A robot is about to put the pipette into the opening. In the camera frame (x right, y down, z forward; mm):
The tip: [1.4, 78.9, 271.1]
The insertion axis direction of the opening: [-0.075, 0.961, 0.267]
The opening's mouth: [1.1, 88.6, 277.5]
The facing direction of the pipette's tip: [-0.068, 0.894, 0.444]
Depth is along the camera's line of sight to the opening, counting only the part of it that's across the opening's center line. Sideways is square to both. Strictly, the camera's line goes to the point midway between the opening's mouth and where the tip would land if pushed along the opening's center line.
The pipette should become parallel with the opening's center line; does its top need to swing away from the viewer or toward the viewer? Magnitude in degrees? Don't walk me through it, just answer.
away, 11°
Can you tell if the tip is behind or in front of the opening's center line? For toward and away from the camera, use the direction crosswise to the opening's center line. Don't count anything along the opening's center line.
in front
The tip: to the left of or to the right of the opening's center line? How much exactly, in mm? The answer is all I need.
left, 0.4 mm
